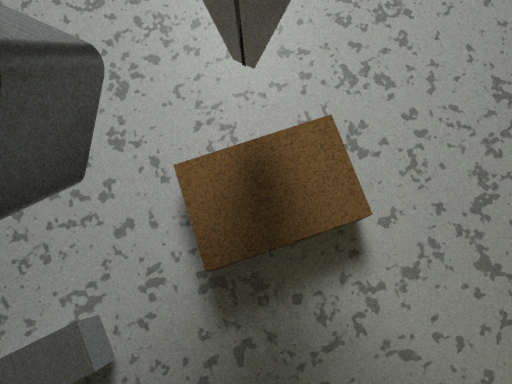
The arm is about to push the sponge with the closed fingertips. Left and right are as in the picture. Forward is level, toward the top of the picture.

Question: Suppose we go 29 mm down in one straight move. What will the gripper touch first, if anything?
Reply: Nothing
